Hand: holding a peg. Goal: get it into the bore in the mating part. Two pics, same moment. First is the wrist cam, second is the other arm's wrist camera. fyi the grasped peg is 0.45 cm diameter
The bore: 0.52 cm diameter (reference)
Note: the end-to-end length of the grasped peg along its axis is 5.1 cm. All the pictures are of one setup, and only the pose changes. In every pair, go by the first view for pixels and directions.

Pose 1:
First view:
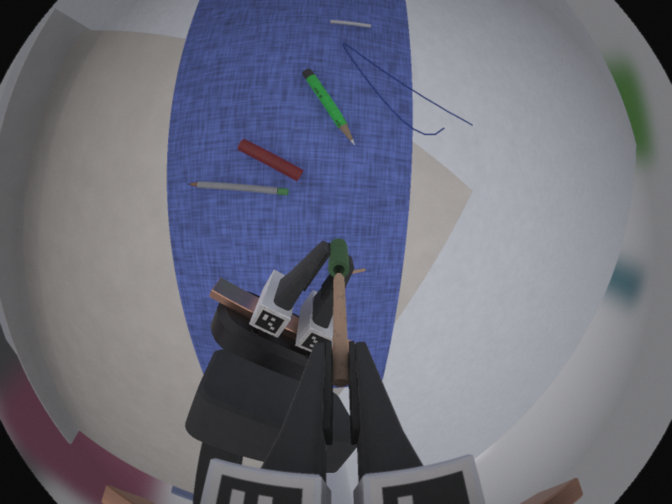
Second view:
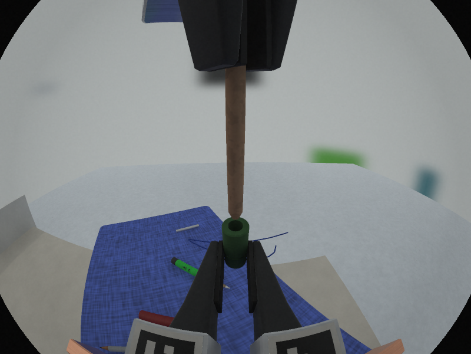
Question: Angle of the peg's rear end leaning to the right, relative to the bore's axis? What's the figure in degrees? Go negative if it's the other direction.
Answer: 0

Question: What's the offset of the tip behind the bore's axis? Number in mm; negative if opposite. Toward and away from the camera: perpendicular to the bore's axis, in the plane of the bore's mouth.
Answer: 0
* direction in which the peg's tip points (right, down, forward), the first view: [0.00, -0.47, 0.88]

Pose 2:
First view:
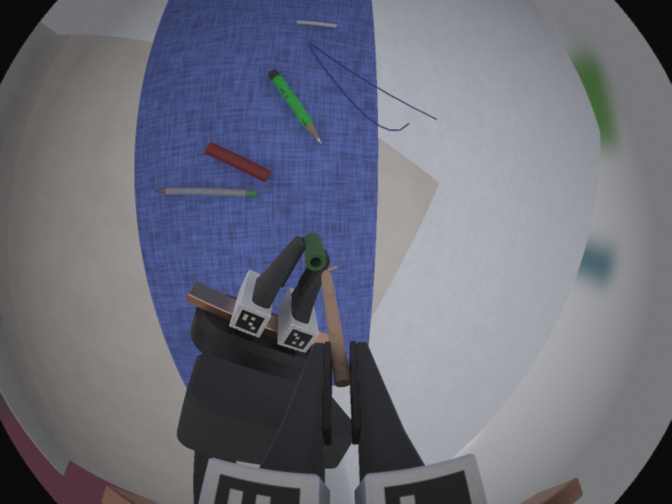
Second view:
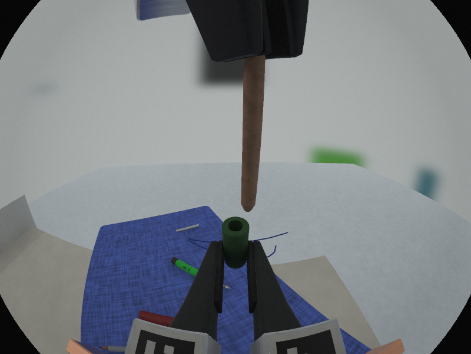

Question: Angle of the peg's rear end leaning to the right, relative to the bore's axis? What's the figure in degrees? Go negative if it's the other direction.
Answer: -2

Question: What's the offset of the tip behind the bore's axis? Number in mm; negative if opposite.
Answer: 2
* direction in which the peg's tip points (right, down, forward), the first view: [-0.12, -0.50, 0.86]

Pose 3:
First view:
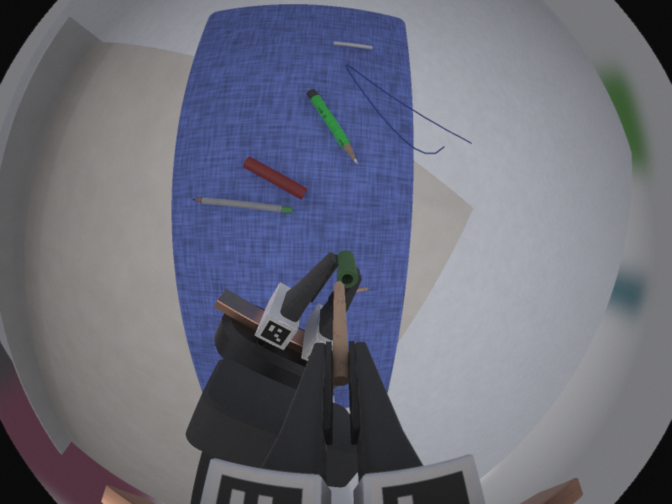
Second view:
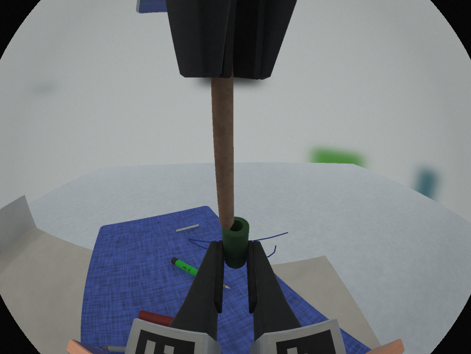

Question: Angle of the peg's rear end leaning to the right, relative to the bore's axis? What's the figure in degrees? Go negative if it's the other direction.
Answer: 0

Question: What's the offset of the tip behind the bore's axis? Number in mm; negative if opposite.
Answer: 1
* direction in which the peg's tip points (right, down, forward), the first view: [0.00, -0.38, 0.93]

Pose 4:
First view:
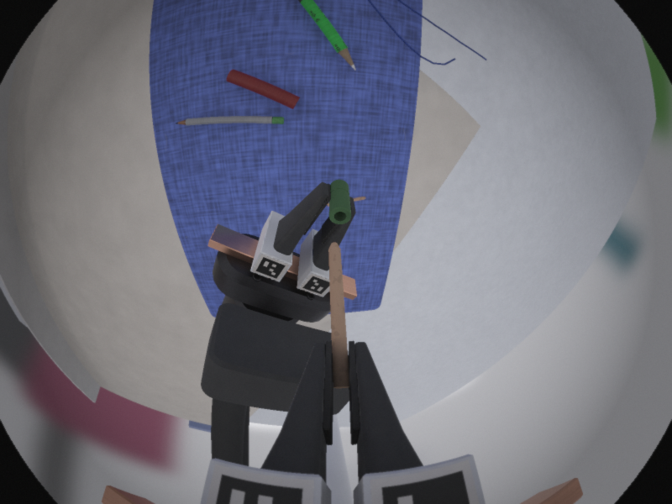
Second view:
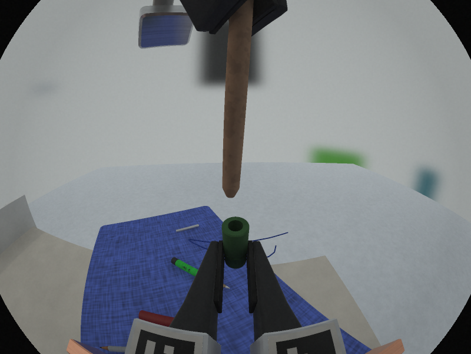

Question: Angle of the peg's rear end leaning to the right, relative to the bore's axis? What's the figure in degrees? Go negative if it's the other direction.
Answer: 2

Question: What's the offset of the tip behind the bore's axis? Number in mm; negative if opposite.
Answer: 1
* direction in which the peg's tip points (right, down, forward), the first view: [-0.04, -0.77, 0.64]

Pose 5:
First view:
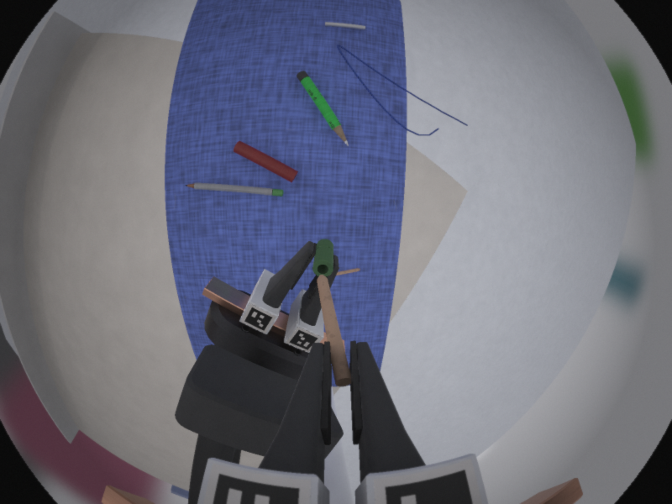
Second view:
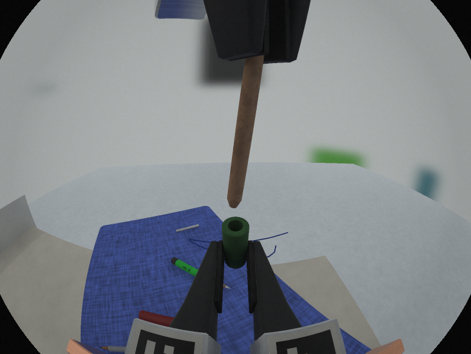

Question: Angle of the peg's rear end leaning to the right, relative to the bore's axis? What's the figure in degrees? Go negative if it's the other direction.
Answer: 9

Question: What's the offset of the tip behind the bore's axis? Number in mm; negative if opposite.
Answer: -1
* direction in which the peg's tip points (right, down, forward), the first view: [-0.16, -0.45, 0.88]

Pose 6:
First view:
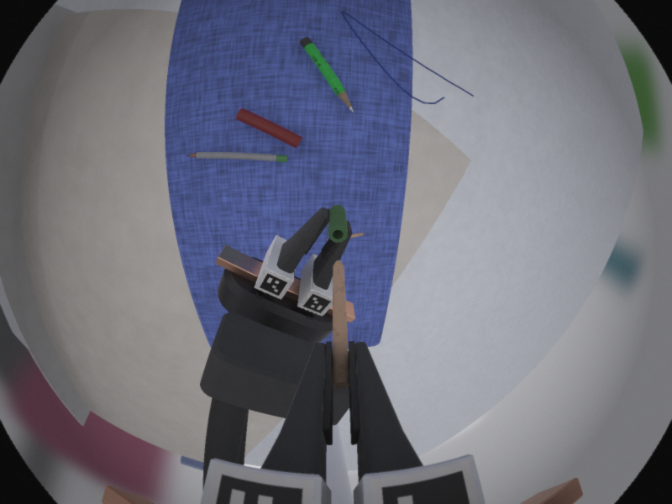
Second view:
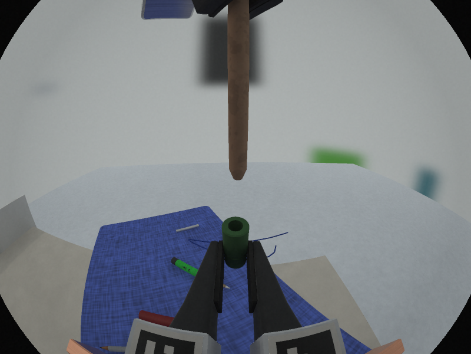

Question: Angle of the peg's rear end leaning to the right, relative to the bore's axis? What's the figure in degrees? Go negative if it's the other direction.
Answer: 0

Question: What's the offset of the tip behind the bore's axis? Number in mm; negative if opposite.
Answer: 1
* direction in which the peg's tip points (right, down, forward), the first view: [-0.01, -0.60, 0.80]
